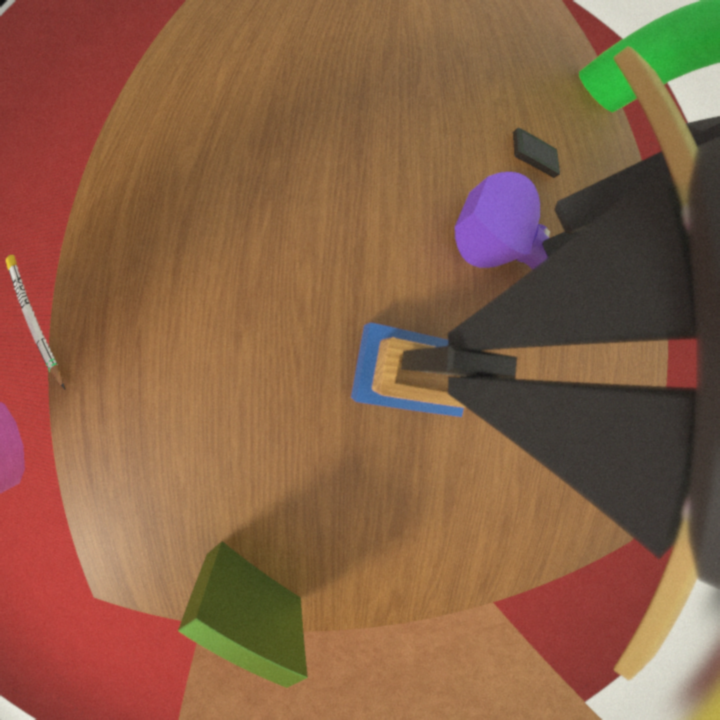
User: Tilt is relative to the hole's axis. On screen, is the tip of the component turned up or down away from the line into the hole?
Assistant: down
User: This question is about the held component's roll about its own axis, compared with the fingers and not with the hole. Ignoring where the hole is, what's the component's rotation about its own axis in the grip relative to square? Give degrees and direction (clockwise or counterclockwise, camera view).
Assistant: 6° clockwise
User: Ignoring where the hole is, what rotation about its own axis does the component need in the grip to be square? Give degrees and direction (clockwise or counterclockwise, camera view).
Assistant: 6° counterclockwise
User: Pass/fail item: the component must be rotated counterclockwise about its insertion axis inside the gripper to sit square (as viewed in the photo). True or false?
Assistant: True
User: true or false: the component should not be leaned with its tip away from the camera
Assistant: false
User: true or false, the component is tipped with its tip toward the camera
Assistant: true
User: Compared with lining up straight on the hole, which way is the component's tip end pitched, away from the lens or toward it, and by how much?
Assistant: Toward the lens, 2°
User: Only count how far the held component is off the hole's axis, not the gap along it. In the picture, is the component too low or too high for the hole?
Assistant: It's too high in the picture.
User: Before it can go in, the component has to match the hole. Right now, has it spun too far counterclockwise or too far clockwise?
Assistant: counterclockwise
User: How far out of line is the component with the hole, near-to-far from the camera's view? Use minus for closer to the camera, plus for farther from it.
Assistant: -3 mm
